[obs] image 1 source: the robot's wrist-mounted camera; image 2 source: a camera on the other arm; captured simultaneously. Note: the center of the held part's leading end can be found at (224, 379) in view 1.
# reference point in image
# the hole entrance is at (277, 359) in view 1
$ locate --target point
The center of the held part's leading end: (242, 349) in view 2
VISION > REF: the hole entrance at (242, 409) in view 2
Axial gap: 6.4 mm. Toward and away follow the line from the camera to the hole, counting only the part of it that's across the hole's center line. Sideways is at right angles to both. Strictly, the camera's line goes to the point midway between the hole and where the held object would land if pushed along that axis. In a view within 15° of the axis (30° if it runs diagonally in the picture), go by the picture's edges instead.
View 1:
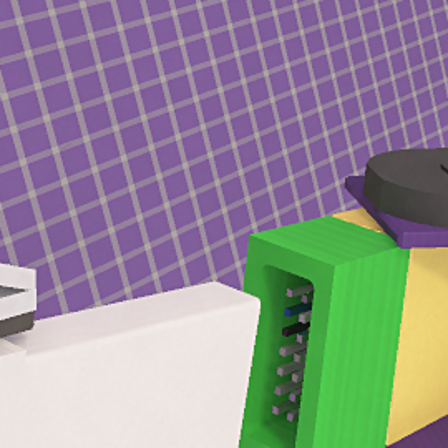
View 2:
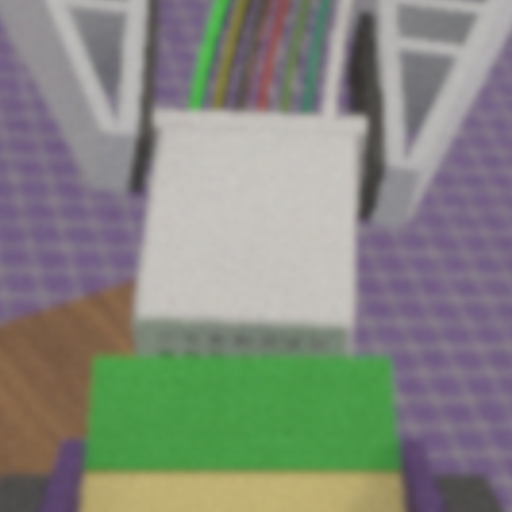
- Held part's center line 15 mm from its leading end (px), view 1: (74, 427)
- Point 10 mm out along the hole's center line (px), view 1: (191, 392)
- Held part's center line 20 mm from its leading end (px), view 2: (255, 180)
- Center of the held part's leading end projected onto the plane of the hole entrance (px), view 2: (242, 410)
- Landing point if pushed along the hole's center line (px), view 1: (277, 359)
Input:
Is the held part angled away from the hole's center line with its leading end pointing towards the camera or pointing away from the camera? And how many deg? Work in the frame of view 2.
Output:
Away, 1 degree
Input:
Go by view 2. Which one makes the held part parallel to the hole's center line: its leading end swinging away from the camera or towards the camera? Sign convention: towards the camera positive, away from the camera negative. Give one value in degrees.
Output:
1
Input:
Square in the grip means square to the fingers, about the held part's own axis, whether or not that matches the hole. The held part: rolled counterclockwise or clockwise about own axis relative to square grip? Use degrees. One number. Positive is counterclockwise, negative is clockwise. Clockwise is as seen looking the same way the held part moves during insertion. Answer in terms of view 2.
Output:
-9
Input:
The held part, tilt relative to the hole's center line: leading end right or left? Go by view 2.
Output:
Left
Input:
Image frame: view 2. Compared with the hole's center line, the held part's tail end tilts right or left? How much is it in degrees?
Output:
Right, 3 degrees
